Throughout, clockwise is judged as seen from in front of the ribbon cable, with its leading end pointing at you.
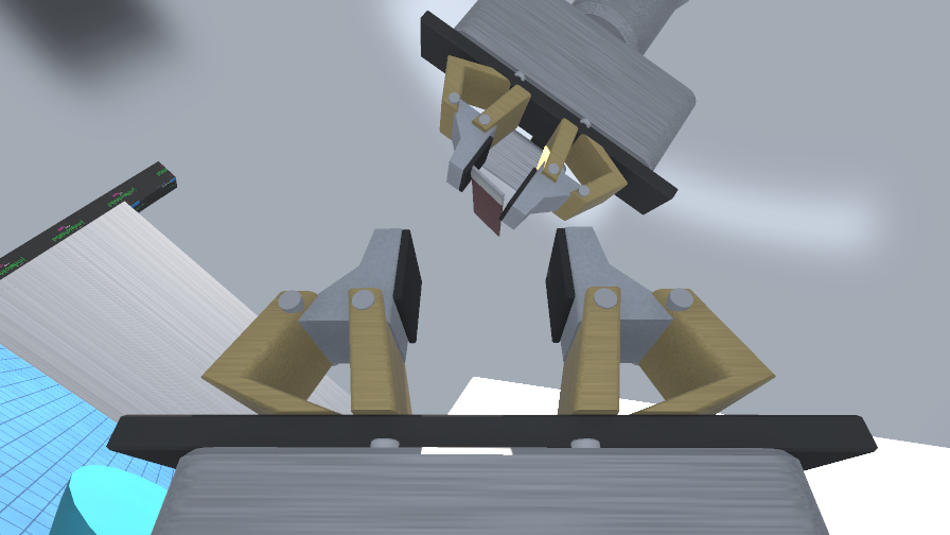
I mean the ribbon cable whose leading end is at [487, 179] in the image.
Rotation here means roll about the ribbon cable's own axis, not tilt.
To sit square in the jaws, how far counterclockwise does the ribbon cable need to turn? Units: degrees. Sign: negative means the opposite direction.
11
